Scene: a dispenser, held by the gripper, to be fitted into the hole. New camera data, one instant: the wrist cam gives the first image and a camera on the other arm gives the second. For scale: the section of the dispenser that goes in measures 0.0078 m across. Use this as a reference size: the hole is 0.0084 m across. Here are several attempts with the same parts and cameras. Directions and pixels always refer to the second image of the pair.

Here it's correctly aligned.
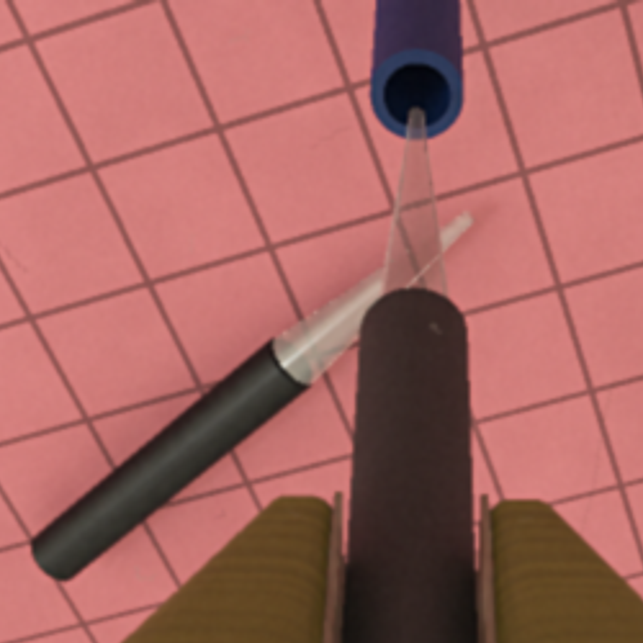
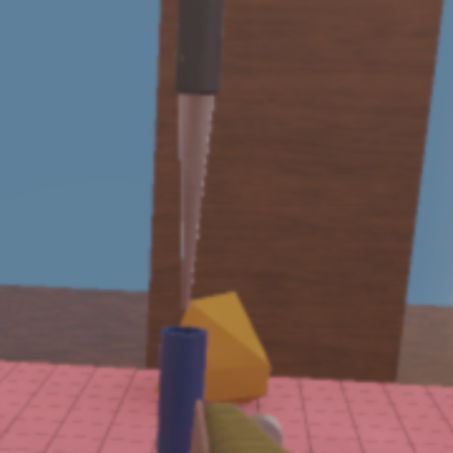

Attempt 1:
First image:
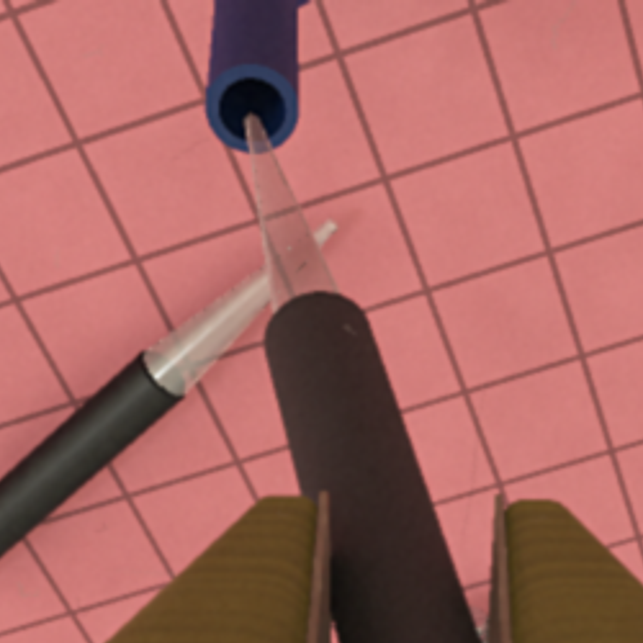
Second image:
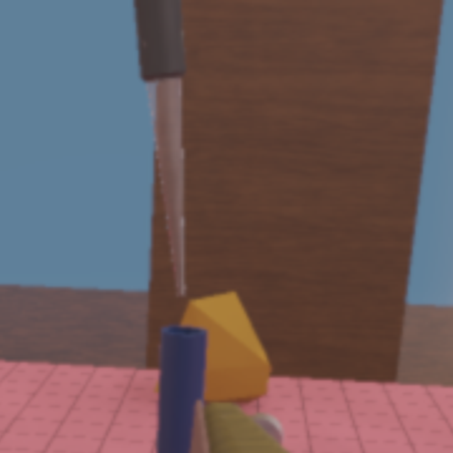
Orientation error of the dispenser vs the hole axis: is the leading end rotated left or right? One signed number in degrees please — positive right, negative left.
7.6

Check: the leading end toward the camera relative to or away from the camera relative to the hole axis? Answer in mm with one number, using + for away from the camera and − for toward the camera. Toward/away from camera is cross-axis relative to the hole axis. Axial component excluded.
-2.3
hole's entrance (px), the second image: [184, 330]
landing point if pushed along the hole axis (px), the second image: [179, 332]

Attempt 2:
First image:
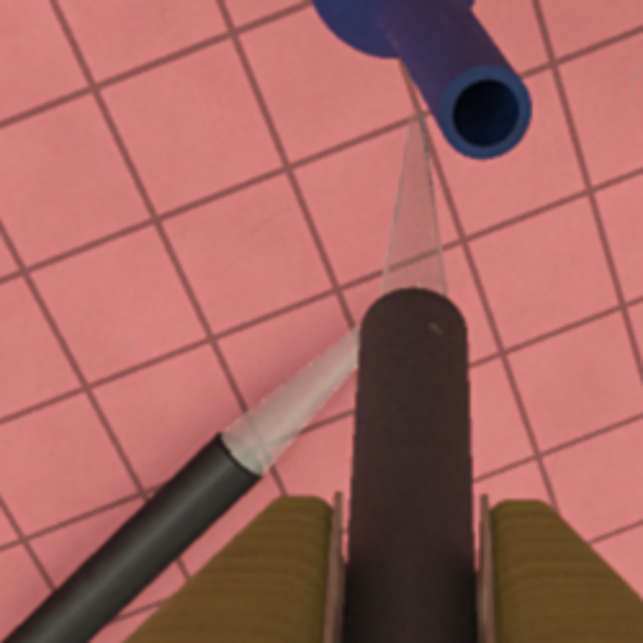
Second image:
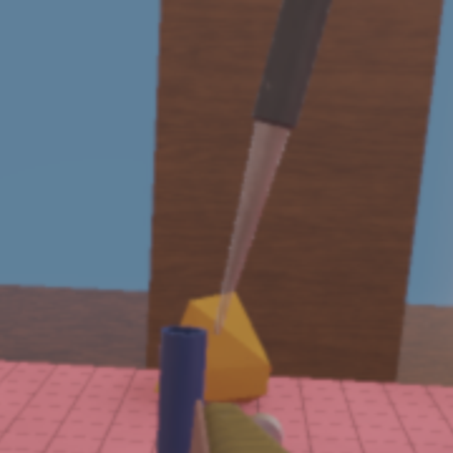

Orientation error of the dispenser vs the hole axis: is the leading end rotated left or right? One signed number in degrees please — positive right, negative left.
-11.6

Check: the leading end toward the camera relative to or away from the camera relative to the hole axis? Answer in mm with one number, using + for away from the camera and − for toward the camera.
-3.4
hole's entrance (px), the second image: [184, 330]
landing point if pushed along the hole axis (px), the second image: [216, 334]

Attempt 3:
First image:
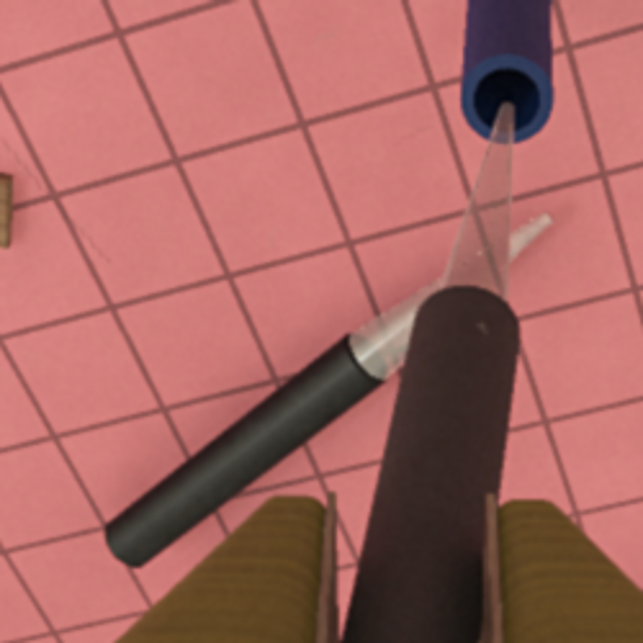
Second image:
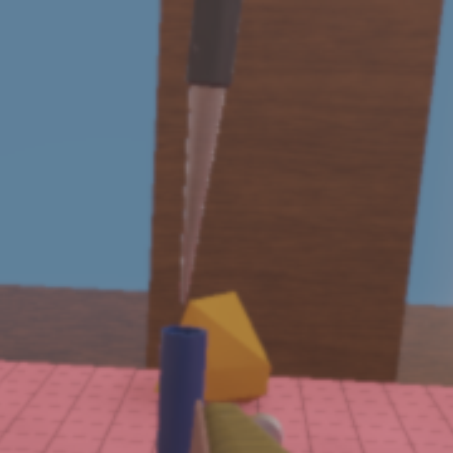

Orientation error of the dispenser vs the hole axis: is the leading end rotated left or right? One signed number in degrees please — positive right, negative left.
-3.8

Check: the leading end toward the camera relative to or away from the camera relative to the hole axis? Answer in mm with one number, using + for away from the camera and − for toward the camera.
-1.9
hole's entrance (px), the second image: [184, 330]
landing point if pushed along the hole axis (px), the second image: [181, 332]

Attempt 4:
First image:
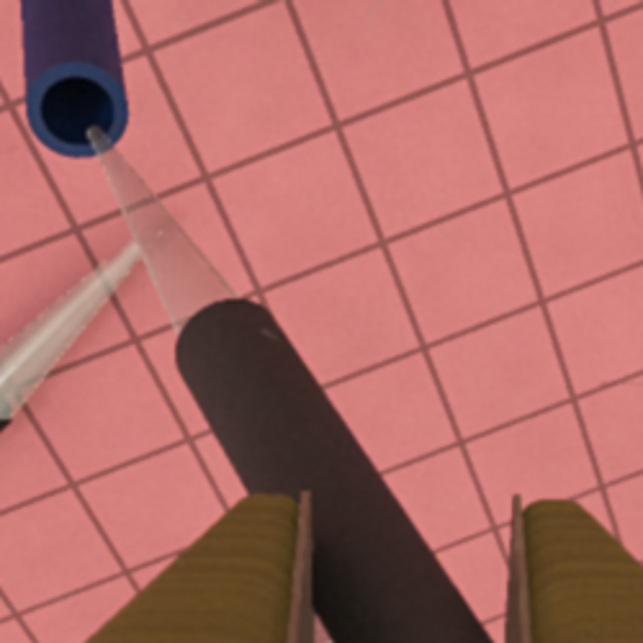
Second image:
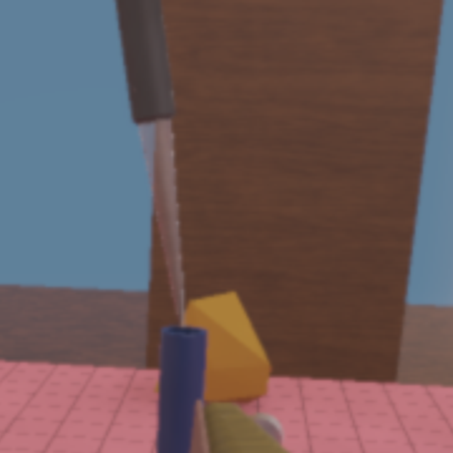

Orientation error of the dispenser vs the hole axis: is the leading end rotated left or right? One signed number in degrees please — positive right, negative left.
10.7

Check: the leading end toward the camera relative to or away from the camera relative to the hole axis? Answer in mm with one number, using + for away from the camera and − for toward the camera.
2.9
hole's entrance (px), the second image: [184, 330]
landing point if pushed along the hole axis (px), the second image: [182, 328]

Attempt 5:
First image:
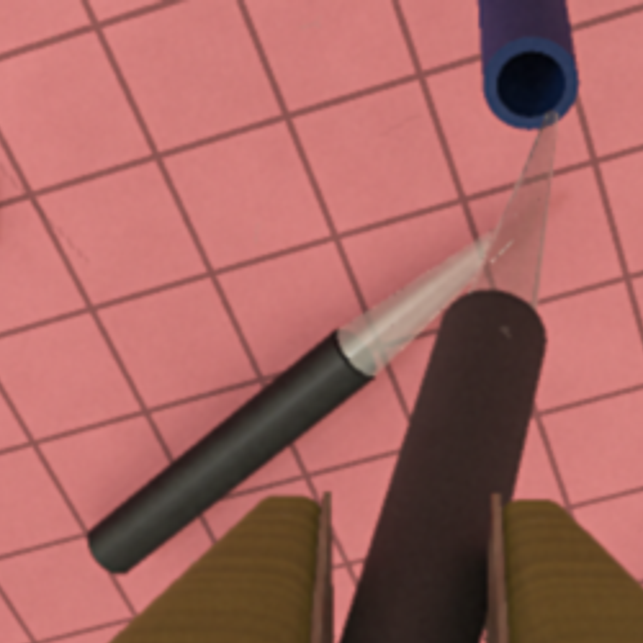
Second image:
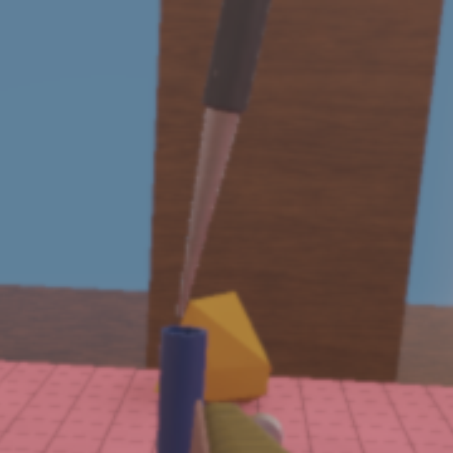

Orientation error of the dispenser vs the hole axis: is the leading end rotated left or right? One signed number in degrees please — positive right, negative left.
-9.0

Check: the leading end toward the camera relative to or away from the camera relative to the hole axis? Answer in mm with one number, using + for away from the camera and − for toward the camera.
3.5
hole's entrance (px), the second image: [184, 330]
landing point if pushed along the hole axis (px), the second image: [179, 327]
